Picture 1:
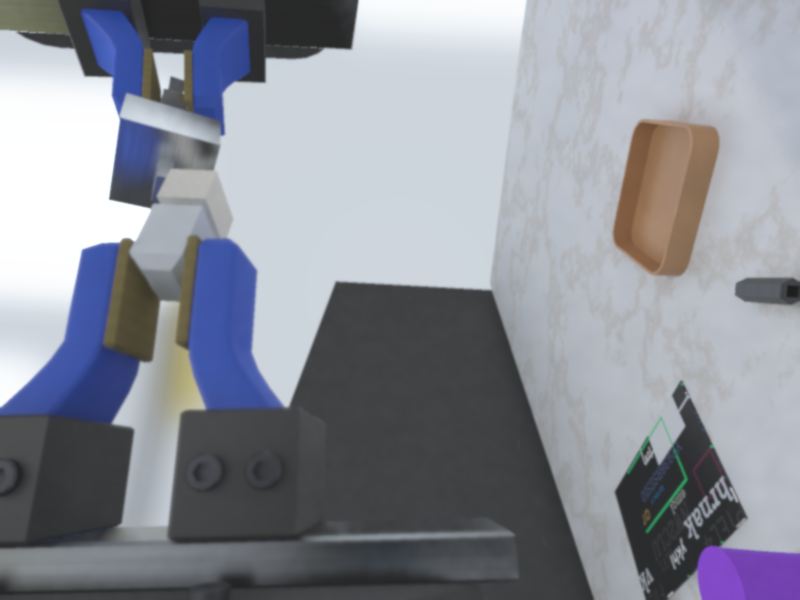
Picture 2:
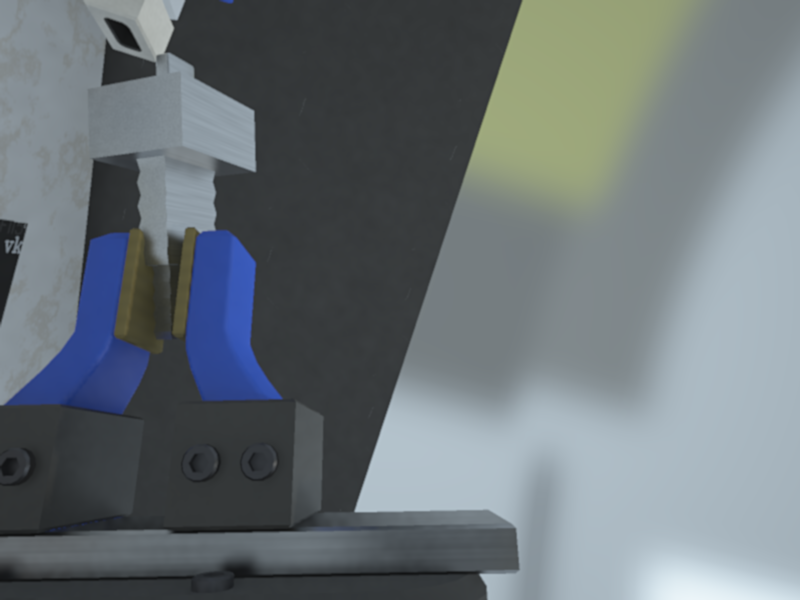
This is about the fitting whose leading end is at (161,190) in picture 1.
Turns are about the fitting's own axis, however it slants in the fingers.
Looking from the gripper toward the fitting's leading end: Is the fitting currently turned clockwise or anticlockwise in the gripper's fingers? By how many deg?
anticlockwise, 18 degrees
